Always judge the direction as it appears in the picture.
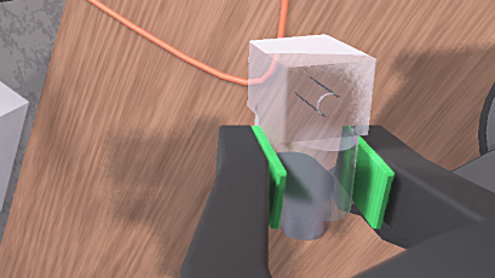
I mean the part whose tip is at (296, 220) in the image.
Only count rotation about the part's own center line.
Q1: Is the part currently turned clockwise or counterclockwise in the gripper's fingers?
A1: counterclockwise
